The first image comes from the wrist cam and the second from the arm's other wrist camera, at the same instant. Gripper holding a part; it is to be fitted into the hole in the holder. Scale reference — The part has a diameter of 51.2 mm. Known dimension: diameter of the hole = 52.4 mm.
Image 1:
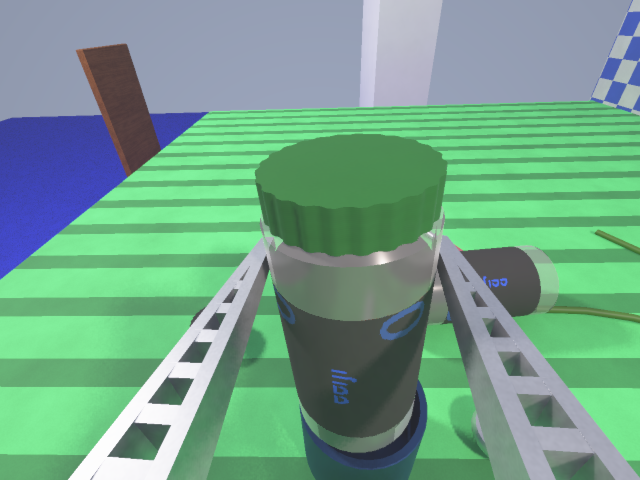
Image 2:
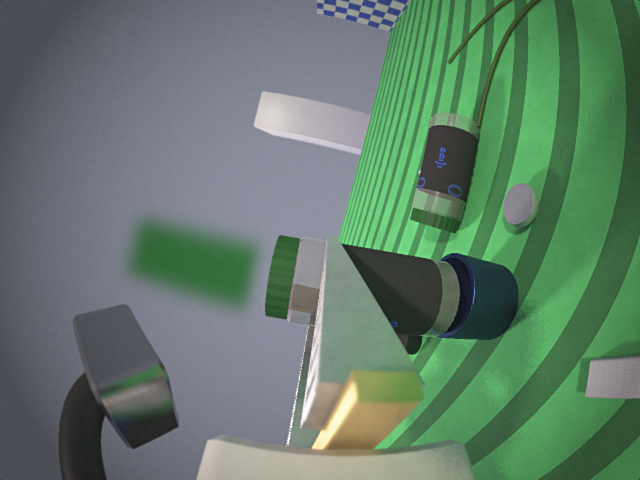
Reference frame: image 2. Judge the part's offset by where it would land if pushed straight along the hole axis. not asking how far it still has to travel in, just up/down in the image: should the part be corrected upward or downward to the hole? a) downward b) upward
b
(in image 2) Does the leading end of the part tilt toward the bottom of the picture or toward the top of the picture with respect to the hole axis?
up
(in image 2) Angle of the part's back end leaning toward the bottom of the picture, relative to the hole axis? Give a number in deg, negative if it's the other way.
3
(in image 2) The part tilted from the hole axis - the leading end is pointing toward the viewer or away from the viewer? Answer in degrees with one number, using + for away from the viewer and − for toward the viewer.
-1
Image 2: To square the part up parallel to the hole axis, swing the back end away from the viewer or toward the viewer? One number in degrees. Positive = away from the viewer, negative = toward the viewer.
-1
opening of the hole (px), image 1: (362, 396)
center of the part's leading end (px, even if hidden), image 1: (355, 391)
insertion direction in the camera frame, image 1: [0.03, 0.82, 0.57]
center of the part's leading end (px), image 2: (438, 298)
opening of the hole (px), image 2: (446, 295)
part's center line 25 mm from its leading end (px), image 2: (406, 295)
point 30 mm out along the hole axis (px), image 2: (409, 288)
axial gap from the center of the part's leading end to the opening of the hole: 5 mm
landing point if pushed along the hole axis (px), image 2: (444, 299)
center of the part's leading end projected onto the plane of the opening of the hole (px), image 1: (354, 397)
